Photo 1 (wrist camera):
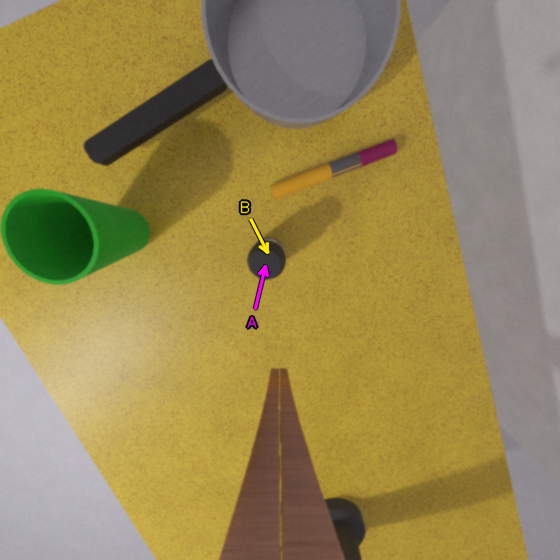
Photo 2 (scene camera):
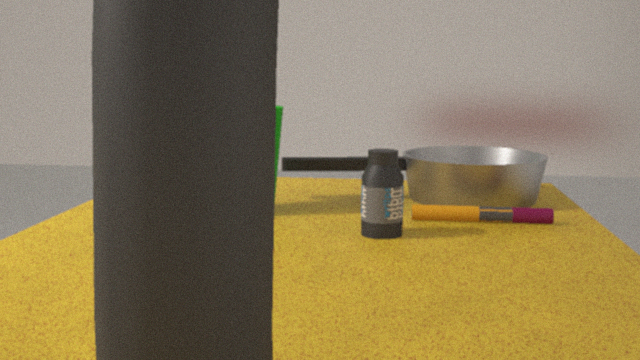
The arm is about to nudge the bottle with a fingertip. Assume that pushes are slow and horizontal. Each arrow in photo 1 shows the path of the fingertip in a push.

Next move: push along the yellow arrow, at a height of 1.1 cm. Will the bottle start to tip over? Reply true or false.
false
